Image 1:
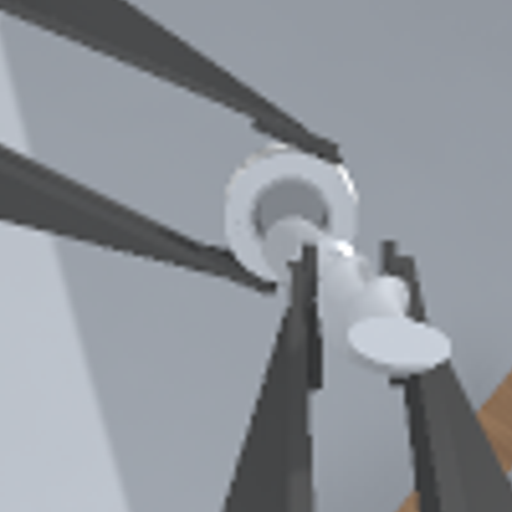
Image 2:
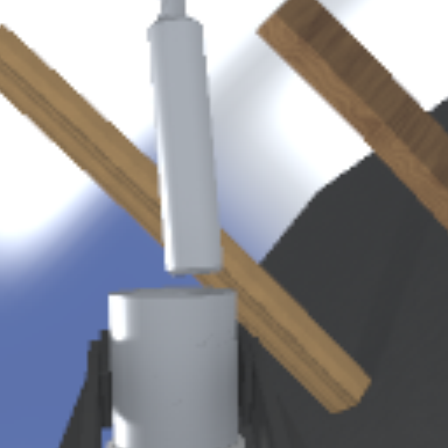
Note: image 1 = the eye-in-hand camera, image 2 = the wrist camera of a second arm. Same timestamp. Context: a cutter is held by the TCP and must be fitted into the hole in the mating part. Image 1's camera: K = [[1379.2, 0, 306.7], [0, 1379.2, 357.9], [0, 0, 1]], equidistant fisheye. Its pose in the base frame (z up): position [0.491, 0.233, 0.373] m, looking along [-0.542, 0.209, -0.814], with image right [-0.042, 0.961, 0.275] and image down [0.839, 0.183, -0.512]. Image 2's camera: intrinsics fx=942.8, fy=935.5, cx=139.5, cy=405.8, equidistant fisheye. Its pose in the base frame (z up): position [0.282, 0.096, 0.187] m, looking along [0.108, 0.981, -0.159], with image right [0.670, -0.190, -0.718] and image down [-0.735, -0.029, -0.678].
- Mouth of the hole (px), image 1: (290, 218)
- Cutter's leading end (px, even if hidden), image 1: (291, 247)
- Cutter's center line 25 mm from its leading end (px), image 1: (305, 259)
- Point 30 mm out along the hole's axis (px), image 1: (290, 230)
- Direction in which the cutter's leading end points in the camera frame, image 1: [-0.11, -0.17, 0.98]
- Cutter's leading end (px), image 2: (194, 274)
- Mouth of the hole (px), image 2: (172, 291)
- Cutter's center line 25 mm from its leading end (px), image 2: (185, 154)
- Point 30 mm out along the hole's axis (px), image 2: (168, 144)
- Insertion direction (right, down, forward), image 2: [0.03, 0.98, 0.20]
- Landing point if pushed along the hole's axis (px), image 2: (195, 290)
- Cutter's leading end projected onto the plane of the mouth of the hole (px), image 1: (291, 245)
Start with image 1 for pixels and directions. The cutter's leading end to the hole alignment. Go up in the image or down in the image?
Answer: Up
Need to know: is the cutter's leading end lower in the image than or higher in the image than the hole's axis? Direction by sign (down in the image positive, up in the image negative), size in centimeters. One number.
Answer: 0.53
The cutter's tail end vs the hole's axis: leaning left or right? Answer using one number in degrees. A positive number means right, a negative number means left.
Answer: 6
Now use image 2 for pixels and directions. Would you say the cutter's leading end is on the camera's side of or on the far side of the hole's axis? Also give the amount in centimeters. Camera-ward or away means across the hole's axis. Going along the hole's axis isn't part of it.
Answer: 0.25 cm to the far side
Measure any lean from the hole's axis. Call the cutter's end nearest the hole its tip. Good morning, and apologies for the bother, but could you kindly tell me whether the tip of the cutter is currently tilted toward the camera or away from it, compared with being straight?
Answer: Toward
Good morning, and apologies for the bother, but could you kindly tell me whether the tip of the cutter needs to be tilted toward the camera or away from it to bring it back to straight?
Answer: Away
